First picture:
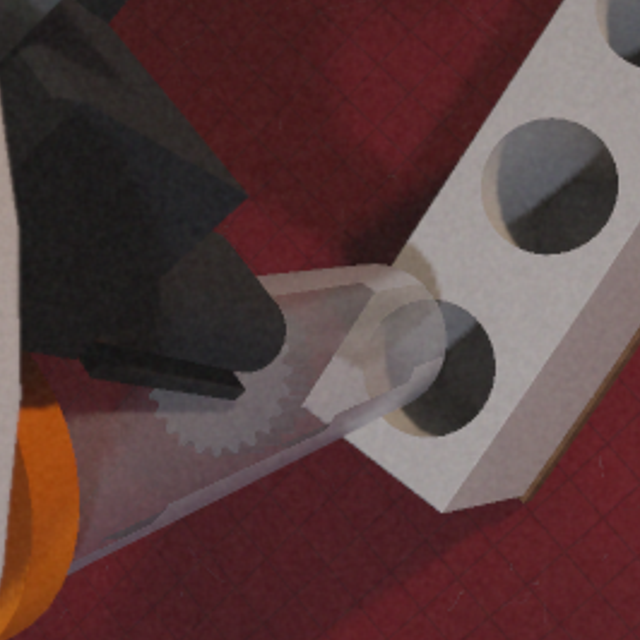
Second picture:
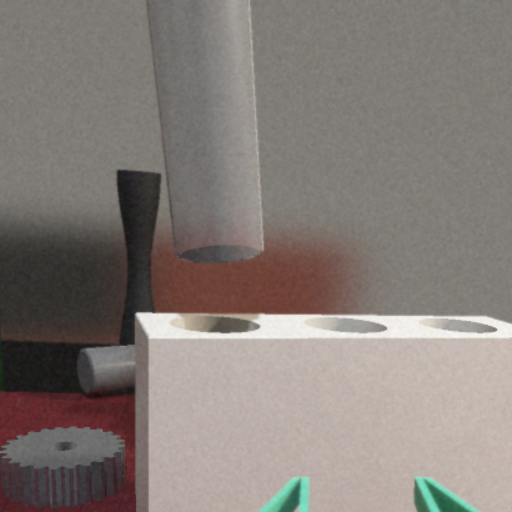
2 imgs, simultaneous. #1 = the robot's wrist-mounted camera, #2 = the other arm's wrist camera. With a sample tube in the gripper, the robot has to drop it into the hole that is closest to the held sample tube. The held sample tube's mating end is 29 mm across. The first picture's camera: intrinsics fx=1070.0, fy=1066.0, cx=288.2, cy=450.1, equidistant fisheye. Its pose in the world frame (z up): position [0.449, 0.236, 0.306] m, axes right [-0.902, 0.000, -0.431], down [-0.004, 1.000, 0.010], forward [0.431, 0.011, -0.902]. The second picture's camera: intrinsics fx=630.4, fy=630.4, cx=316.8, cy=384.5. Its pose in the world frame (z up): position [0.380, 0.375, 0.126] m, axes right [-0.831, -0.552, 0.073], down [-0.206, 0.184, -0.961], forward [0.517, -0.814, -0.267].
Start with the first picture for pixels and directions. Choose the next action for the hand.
Tilt the sample tube's rear end 10° toward the top of the picture and 3° to the far side, pivoting on its tip. Move the sample tube 3.9 mm toward the bottom of the picture and 4.3 mm to the near side. Then push it straight in.
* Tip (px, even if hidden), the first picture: (376, 337)
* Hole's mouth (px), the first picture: (428, 368)
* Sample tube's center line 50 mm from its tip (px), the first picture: (267, 369)
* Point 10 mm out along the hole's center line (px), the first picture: (413, 365)
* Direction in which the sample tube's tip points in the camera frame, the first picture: [0.41, -0.20, 0.89]
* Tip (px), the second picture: (219, 253)
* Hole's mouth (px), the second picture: (215, 324)
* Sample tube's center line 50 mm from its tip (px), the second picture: (205, 86)
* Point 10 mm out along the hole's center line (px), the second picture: (216, 293)
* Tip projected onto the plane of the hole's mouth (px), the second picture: (217, 321)
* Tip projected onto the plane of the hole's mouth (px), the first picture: (413, 346)
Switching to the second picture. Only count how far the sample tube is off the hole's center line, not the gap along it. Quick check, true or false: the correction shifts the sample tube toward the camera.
True
